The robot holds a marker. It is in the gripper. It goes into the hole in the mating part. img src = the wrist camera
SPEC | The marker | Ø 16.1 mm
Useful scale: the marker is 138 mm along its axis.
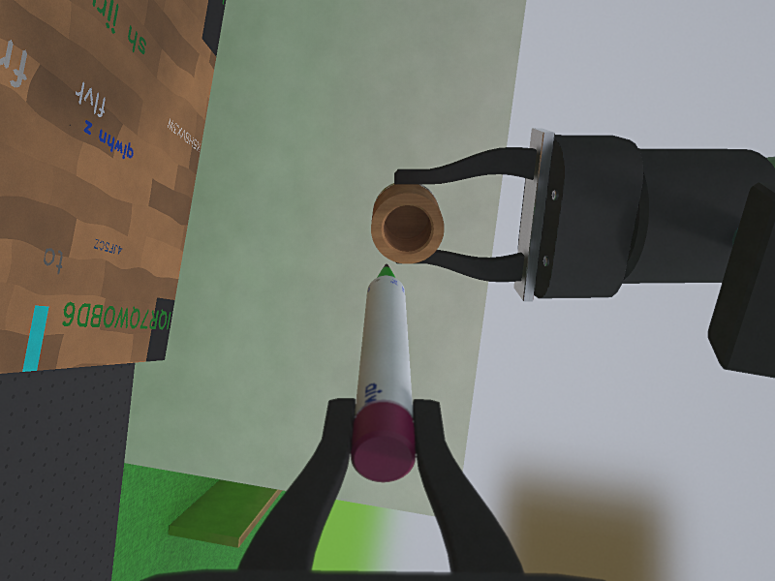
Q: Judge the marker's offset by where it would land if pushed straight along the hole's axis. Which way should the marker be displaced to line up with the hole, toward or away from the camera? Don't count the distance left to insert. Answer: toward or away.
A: toward
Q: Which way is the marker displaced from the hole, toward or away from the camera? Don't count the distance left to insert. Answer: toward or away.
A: away
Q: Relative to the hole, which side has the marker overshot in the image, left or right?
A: Left
